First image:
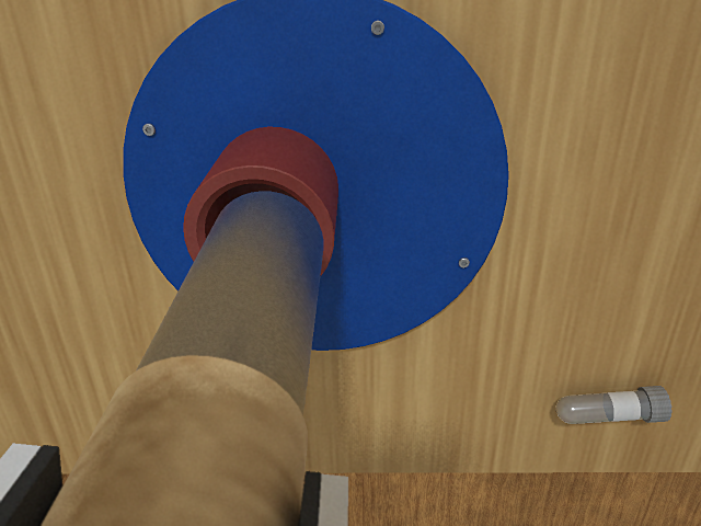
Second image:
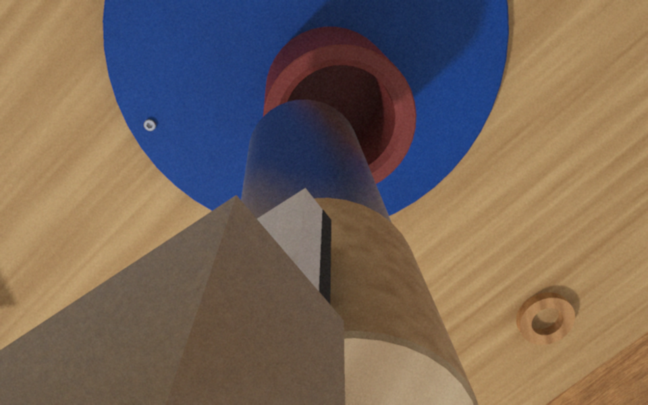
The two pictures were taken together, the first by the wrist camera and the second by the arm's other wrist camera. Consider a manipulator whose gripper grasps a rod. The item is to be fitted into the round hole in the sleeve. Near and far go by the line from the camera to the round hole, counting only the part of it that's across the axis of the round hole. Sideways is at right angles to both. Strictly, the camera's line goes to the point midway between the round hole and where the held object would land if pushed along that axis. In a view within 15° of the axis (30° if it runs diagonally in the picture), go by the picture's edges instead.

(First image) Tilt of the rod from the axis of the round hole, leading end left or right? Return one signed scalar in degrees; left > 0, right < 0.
0.0
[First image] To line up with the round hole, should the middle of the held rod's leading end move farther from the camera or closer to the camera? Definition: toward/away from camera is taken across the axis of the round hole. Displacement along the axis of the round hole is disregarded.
Farther
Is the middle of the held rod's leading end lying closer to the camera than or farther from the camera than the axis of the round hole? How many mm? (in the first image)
Closer, 11.2 mm
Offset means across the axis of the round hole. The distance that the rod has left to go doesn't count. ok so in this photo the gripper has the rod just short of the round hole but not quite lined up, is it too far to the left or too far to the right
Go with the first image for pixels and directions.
too far to the right
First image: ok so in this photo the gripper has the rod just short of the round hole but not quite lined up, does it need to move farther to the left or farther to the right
farther to the left
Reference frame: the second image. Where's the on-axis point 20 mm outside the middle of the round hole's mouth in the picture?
(347, 144)
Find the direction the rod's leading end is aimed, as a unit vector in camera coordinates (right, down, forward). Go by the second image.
[-0.07, -0.40, 0.91]
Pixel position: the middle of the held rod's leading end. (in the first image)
(268, 242)
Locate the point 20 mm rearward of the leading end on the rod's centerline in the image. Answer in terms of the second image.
(307, 182)
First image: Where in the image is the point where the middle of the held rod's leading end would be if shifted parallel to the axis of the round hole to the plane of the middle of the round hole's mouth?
(279, 208)
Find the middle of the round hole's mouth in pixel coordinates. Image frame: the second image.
(340, 123)
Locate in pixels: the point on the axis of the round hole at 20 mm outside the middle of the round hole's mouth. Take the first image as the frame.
(246, 271)
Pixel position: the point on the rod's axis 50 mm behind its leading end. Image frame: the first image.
(228, 371)
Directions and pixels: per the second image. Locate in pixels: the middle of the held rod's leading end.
(303, 153)
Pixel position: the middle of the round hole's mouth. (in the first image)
(258, 238)
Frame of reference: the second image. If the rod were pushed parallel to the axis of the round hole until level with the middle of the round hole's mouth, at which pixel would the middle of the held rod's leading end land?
(300, 129)
